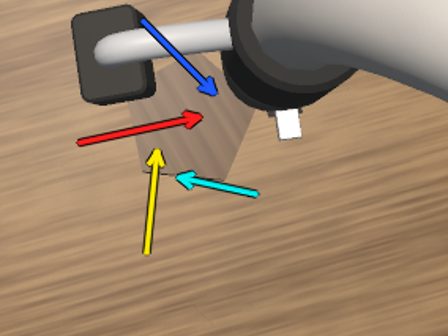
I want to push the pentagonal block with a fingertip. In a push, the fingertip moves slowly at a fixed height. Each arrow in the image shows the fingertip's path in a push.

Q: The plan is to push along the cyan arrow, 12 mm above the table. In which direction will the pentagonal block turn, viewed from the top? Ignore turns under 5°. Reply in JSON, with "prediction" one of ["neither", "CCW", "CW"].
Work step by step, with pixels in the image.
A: The push goes from (255, 194) to (179, 177).
In the image, it goes mostly left.
The center of mass is at (188, 119).
The push's line passes below the center of mass.
Pushing left, below the center of mass, turns it clockwise.
Answer: {"prediction": "CW"}
